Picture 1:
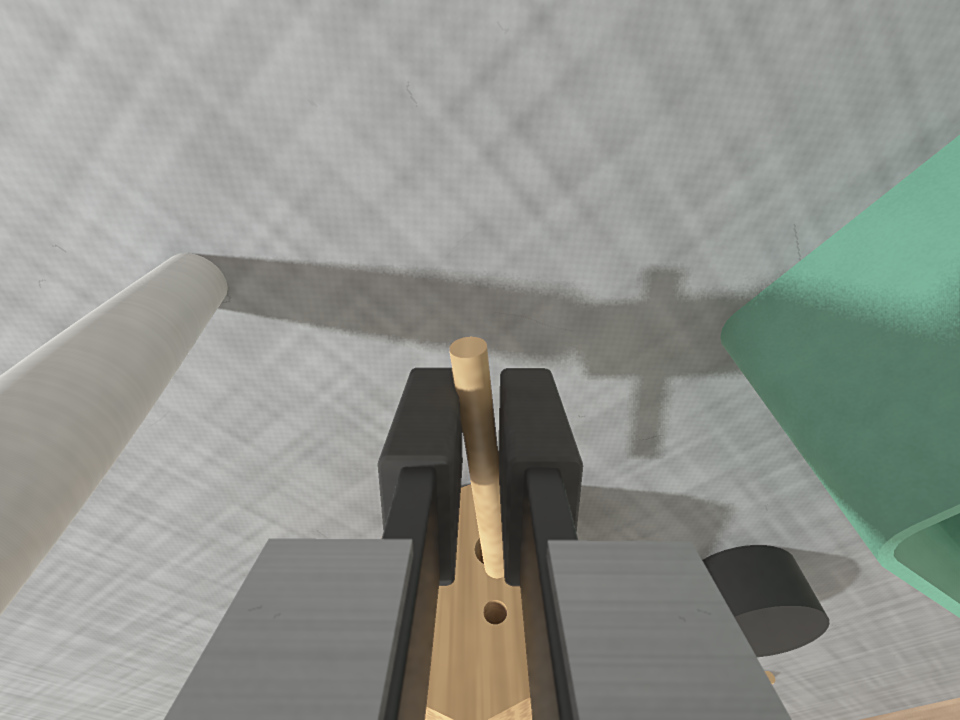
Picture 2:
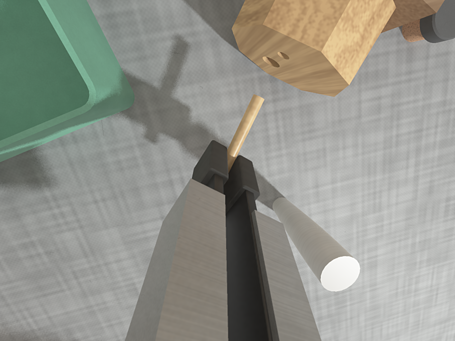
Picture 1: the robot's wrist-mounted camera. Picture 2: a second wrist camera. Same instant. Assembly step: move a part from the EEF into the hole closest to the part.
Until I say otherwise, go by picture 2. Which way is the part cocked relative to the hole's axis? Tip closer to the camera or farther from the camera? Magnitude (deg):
closer, 3 degrees

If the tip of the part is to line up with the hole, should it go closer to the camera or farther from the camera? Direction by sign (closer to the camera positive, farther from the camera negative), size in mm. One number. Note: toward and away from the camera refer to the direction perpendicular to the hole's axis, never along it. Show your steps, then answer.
Picture 2: tip at [258, 96], hole at [283, 55]
Picture 1: tip at [497, 566], hole at [495, 611]
Let g be the gap along the axis, d the offset away from picture 2's camera, and s the offset to the right in picture 2
s ≈ -1.2 mm
In picture 2 it looks 22.5 mm out along the axis: 0.95 g + 0.32 d = 22.5
In picture 1 it looks 10.3 mm out along the axis: 0.42 g + 0.88 d - 0.21 s = 10.3
Solving: g = 23.6 mm, d = 0.1 mm
Answer: 0.1

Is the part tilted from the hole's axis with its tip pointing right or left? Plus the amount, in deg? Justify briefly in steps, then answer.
Tip at [258, 96]
30 mm back along its center line: [234, 146]
If it were straight, that would be at [232, 146]
The difference has a component of 2.3 px right
At about 1.76 px/mm, that's 2.3 / 1.76 = 1.3 mm
Its tail end leans asin(1.3 / 30) = 2° that way, so its tip points left
Answer: left, 2 degrees

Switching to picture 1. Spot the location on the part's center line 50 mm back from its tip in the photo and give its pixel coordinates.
[477, 420]

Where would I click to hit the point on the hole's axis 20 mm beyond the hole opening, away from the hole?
[493, 575]

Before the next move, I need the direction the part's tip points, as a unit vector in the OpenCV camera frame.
[0.10, 0.81, 0.58]

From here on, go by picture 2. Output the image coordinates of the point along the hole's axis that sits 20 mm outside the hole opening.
[264, 91]

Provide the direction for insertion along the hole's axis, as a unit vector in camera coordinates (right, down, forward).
[0.47, -0.87, -0.19]

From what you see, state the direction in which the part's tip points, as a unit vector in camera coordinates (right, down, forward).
[0.42, -0.88, -0.23]

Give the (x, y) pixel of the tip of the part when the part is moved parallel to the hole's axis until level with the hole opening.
[281, 54]

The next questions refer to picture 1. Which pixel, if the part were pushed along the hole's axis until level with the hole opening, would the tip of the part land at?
[499, 610]
